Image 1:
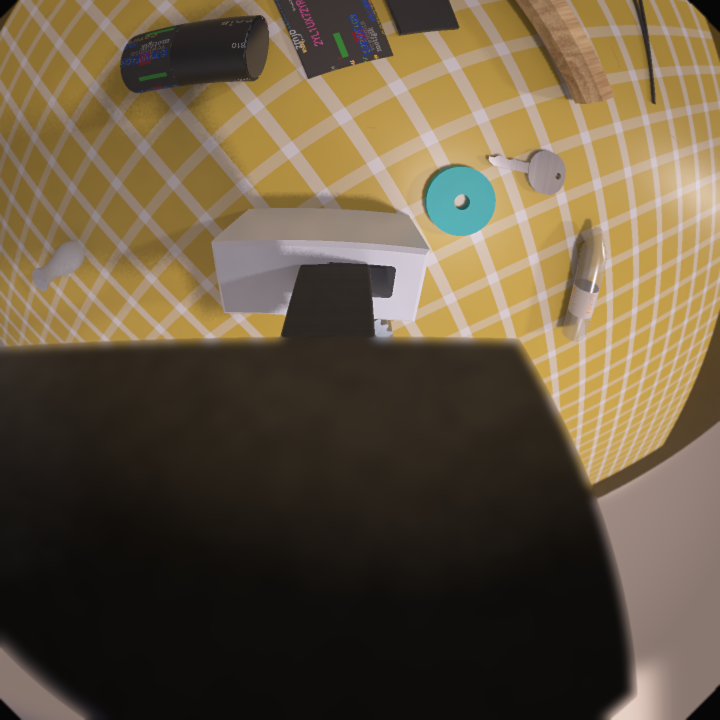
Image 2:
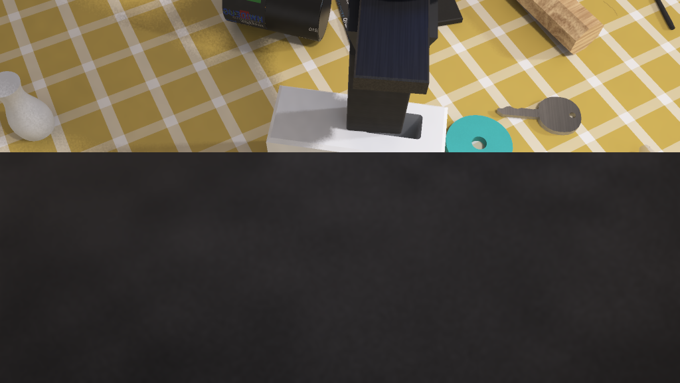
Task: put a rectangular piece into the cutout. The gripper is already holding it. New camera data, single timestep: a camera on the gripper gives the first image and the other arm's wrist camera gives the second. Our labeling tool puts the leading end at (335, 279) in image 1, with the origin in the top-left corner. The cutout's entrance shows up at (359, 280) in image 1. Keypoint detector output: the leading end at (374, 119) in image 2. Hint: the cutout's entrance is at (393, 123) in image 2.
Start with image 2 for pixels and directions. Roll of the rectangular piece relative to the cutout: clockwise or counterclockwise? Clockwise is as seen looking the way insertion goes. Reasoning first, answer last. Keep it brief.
Across its leading end, its midline runs from (347, 117) to (402, 121)
Matched to the cutout, that would run from (347, 115) to (402, 123)
So it's rolled about 4° counterclockwise
=> Counterclockwise
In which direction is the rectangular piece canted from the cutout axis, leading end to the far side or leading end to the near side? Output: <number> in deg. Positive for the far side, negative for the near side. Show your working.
If it were straight, the rectangular piece would be seen about 34° from end-on
It's seen about 29° from end-on
Its tail end leans 34 - 29 = 5° to the near side, so its leading end points to the far side
=> 5
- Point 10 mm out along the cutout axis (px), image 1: (360, 293)
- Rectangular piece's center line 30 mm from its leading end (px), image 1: (330, 331)
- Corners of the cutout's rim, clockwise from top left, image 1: (325, 261), (396, 266), (391, 298), (324, 294)
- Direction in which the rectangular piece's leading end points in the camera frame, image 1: [0.01, -0.73, 0.68]
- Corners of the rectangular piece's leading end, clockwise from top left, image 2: (348, 105), (402, 109), (401, 134), (345, 130)
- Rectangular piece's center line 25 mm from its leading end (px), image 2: (378, 91)
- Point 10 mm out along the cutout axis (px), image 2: (396, 111)
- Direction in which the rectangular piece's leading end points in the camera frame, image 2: [-0.01, 0.37, 0.93]
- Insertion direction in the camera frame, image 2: [-0.02, 0.45, 0.89]
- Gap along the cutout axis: 0.8 mm
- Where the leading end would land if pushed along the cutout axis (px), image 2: (374, 120)
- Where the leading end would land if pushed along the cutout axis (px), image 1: (335, 278)
